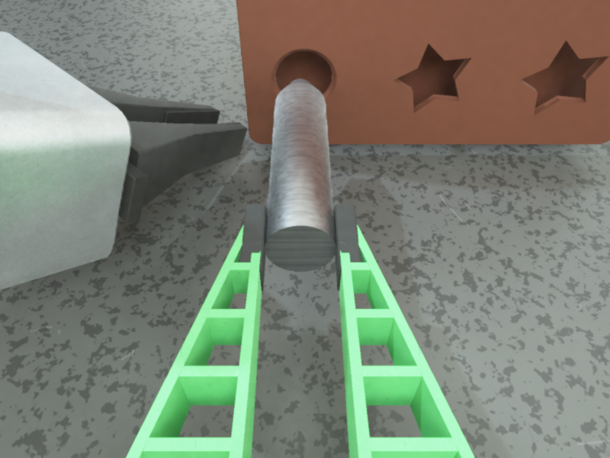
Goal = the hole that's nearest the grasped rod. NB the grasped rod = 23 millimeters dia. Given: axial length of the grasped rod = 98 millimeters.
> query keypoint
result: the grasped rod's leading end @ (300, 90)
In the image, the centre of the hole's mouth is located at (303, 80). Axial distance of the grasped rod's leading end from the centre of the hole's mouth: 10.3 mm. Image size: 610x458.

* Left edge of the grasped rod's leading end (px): (287, 90)
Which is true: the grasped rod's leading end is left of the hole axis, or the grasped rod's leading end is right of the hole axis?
Left
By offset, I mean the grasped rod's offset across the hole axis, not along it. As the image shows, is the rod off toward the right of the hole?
No
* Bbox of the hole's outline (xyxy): [275, 53, 332, 105]
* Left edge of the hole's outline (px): (275, 80)
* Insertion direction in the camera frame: [0.00, -0.73, 0.69]
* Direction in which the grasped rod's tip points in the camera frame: [0.00, -0.73, 0.69]
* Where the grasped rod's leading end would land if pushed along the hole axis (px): (300, 79)
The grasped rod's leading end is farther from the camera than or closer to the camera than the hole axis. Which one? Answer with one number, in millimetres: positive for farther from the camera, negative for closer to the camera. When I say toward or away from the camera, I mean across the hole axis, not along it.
-0.5
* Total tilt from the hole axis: 0 degrees
